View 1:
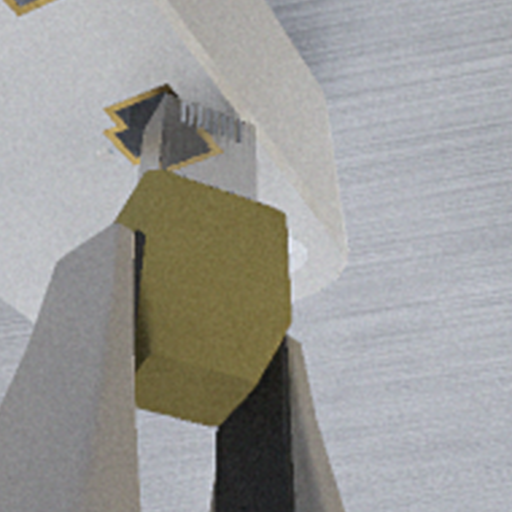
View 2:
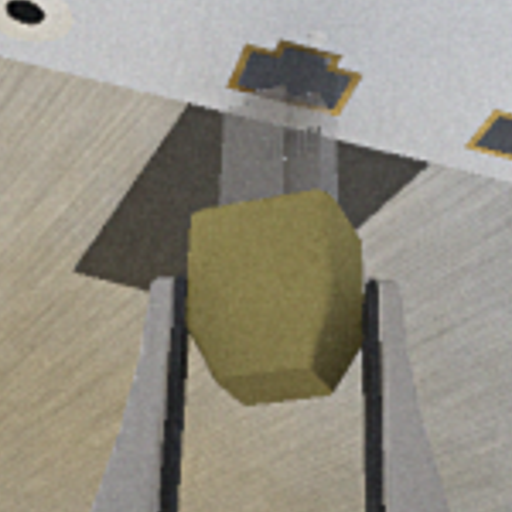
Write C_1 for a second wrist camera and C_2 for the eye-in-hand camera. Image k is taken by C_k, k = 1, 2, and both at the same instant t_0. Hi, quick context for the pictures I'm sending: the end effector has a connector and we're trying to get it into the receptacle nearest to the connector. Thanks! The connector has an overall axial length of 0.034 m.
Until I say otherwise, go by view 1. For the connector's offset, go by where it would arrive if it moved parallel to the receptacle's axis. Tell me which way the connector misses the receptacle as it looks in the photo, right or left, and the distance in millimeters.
Right, 4.2 millimeters
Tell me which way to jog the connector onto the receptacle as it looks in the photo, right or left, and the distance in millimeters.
Left, 4.2 millimeters
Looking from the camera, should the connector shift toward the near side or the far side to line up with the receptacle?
Far side
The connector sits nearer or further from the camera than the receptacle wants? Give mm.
Nearer, 2.5 mm.
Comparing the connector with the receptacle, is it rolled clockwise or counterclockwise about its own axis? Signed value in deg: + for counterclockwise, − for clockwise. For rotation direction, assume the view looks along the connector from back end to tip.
36
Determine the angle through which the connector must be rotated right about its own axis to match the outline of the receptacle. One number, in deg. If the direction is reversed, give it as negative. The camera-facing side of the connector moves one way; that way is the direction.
36
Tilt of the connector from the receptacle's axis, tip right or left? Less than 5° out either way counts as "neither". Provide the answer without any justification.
neither
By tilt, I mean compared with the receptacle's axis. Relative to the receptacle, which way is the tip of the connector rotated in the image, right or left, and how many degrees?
Right, 2 degrees
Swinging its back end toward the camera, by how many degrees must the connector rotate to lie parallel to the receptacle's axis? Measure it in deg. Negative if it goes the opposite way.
-4
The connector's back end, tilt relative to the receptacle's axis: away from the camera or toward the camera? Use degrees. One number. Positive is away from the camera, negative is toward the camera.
-4
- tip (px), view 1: x=200, y=126
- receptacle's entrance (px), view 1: x=164, y=131
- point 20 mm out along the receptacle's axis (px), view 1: x=158, y=274
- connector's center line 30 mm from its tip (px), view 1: x=187, y=354
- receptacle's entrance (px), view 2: x=294, y=81
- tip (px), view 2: x=281, y=114
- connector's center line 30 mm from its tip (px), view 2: x=276, y=353
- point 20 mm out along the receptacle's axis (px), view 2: x=277, y=232
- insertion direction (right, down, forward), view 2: [0.05, -0.84, 0.54]
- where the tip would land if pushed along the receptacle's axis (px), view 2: x=282, y=104
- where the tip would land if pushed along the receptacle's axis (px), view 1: x=200, y=117
